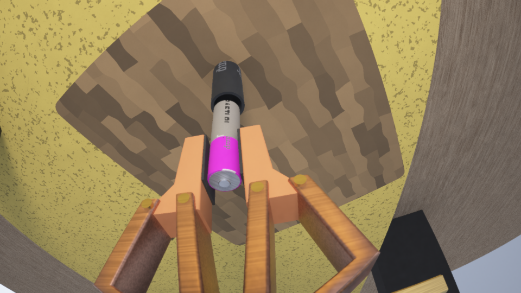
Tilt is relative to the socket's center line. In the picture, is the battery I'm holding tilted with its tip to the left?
No
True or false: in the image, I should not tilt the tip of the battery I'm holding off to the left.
False
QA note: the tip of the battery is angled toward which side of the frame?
Right
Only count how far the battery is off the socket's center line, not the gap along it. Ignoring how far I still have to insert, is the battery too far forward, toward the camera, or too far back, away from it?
It's too far forward.
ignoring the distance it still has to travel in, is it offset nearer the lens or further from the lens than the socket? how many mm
nearer the lens, 2.7 mm
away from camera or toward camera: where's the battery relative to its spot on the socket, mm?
toward camera, 2.7 mm
